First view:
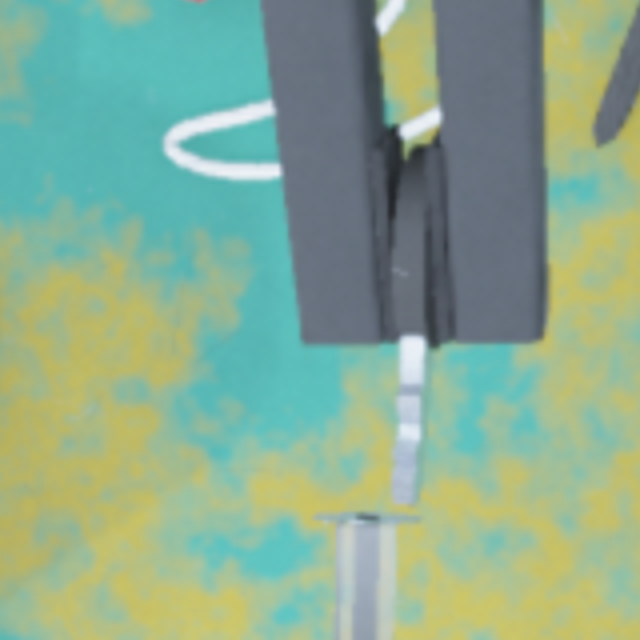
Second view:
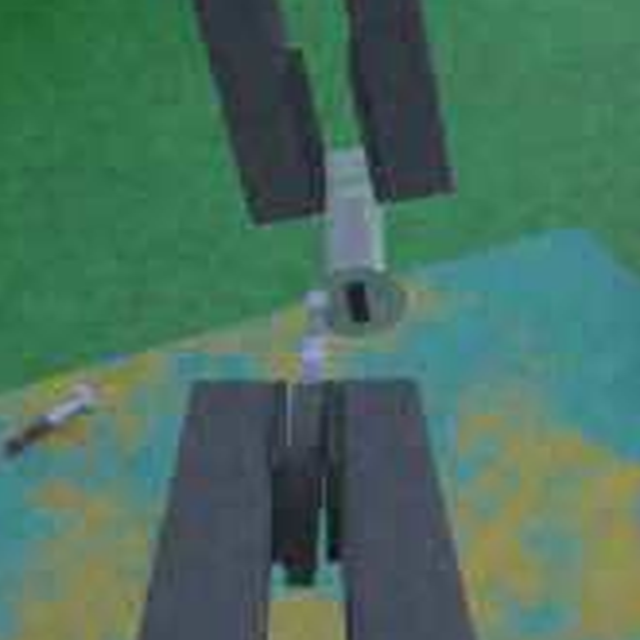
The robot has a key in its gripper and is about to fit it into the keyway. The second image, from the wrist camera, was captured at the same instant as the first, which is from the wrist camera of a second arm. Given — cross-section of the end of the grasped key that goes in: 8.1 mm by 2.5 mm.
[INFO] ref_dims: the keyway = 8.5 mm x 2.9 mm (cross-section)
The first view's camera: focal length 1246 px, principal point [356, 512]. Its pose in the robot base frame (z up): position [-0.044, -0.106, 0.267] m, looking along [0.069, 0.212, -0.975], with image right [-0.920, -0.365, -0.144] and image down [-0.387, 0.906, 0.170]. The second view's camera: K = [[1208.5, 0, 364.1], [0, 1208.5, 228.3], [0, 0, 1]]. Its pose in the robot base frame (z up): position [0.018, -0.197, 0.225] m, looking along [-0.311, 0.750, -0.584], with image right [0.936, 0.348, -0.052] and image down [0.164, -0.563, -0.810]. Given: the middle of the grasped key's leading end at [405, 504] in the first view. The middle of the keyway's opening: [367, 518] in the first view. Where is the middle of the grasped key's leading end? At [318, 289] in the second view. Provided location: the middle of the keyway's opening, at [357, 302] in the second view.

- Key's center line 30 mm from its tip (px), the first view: [426, 255]
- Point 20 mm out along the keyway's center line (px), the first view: [369, 356]
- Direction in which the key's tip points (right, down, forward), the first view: [-0.09, 1.00, -0.02]
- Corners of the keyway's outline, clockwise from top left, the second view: [342, 282], [363, 280], [371, 322], [352, 324]
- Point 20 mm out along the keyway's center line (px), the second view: [360, 409]
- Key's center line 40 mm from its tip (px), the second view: [300, 552]
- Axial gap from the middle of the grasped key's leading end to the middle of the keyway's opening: 2.2 mm
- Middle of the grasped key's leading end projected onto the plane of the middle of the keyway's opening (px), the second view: [318, 278]
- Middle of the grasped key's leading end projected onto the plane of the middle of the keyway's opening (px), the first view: [405, 522]
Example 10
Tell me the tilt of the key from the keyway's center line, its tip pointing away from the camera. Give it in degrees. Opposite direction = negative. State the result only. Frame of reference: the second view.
-7
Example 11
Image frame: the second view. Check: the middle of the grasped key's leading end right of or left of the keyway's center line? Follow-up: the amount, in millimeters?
Left, 5.5 mm
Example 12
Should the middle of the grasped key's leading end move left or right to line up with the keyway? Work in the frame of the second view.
Right
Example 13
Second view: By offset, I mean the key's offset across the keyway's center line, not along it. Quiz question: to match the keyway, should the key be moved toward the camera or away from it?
Away from it
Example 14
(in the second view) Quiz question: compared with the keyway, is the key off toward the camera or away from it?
Toward it
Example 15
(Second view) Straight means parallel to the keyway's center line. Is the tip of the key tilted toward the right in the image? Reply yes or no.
yes
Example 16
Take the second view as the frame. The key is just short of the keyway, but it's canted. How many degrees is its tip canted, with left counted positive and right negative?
-3°
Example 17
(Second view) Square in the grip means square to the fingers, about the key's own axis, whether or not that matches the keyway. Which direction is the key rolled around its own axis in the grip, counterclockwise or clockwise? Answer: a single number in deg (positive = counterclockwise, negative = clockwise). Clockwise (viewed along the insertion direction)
0
